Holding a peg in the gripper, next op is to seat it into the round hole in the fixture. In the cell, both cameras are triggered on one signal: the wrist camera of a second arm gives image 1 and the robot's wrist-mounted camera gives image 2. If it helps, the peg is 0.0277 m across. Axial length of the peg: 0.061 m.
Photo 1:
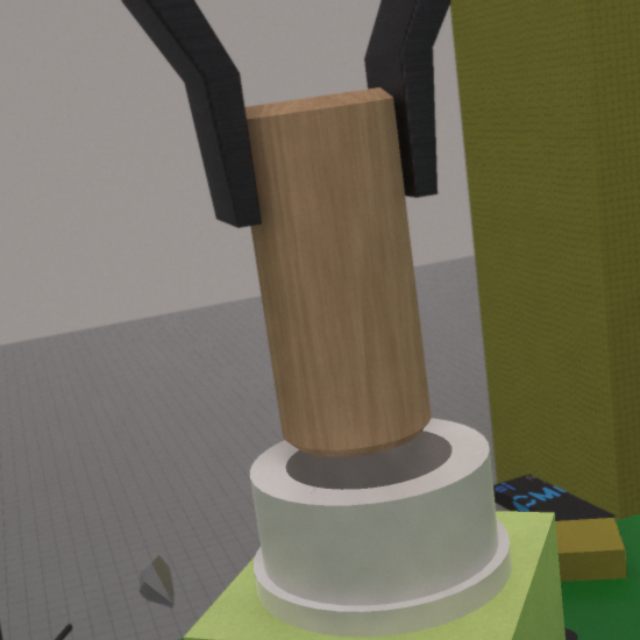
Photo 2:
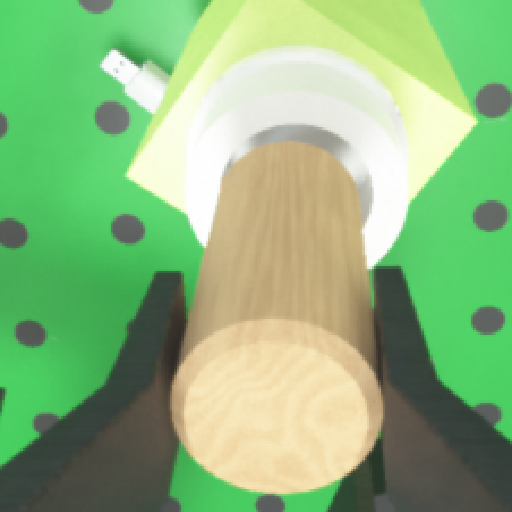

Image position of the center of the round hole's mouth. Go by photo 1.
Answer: [368, 456]

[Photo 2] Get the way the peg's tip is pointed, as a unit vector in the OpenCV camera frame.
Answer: [0.05, -0.34, 0.94]

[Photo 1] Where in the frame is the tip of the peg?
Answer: [357, 433]

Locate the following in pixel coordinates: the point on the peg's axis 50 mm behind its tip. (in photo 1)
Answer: [320, 162]

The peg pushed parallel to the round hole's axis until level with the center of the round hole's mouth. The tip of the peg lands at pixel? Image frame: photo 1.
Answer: [360, 456]

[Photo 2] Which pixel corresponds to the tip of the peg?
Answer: [288, 203]

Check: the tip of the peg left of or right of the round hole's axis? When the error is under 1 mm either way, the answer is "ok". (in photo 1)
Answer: Left

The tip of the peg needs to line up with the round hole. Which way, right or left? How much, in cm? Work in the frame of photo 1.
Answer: Right, 0.14 cm

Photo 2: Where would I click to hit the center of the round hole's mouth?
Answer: [295, 196]

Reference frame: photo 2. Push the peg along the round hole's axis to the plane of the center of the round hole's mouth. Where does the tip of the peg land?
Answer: [289, 192]

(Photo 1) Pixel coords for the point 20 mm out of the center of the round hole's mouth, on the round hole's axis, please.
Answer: [355, 352]

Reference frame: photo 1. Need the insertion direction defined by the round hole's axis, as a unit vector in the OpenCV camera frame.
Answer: [0.13, 0.97, 0.22]

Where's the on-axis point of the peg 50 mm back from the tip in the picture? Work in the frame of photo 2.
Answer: [278, 365]

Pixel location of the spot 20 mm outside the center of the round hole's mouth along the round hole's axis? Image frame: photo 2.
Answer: [294, 247]

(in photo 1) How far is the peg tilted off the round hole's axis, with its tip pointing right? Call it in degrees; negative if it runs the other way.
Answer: 0
